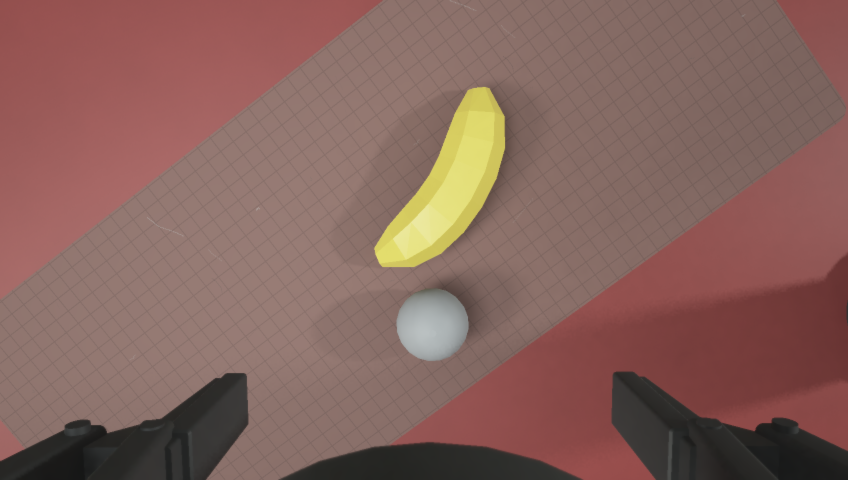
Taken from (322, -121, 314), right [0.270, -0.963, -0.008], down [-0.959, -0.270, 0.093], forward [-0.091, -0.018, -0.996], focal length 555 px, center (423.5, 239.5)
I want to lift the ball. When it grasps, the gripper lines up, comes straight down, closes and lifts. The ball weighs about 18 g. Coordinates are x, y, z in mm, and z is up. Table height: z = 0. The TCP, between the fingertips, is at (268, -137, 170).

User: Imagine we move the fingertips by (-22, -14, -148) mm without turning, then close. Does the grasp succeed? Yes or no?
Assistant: Yes

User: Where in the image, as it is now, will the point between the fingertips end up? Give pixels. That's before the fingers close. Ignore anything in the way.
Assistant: (443, 339)

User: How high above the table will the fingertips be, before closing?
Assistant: 22 mm

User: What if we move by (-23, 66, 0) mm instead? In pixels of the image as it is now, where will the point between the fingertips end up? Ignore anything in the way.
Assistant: (169, 414)

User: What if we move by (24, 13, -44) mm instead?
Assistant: (410, 273)

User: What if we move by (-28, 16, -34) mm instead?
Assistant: (359, 424)

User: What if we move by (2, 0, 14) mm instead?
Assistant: (432, 411)

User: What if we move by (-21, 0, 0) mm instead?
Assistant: (408, 469)

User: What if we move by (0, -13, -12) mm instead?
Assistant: (471, 394)

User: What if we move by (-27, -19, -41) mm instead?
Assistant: (462, 441)
